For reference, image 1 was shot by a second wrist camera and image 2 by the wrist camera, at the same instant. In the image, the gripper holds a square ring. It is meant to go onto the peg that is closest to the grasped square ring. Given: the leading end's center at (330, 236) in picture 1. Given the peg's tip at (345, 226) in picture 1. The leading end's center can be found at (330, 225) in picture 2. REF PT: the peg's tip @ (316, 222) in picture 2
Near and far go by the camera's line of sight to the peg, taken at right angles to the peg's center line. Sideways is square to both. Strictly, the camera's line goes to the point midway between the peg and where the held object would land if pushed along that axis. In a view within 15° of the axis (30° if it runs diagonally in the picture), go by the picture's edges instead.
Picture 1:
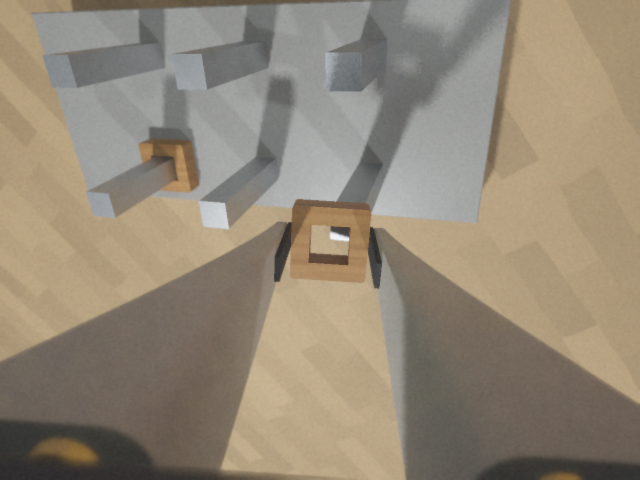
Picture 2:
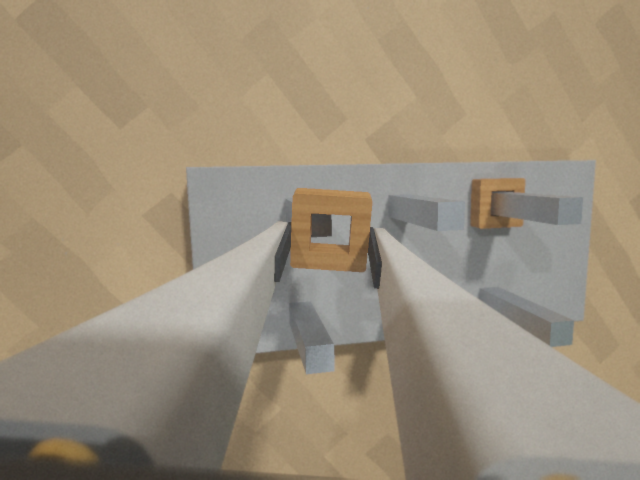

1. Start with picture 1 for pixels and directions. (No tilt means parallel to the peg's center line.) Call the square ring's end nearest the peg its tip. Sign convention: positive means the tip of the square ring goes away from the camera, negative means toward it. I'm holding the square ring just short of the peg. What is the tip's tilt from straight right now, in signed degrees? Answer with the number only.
14
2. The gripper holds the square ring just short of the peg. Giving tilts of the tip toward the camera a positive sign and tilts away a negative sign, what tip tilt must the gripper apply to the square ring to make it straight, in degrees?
+14°
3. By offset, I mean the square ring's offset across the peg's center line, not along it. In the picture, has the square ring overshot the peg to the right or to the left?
It has overshot to the left.
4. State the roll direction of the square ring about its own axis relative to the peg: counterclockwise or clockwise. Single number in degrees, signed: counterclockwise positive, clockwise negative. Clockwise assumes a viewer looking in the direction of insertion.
-4
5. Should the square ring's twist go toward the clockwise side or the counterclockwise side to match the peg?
counterclockwise
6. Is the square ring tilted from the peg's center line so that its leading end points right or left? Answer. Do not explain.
Left
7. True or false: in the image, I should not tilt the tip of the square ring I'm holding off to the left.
True
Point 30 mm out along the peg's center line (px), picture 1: (321, 275)
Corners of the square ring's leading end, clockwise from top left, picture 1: (295, 198), (369, 203), (363, 272), (292, 267)
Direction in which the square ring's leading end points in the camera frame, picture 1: [0.03, -0.32, 0.95]
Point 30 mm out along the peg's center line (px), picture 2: (336, 234)
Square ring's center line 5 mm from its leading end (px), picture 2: (330, 230)
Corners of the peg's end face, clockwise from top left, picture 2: (301, 207), (331, 206), (332, 236), (301, 238)
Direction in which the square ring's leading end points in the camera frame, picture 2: [0.03, -0.32, 0.95]
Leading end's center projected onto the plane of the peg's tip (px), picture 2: (325, 222)
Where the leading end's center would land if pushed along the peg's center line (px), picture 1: (336, 225)
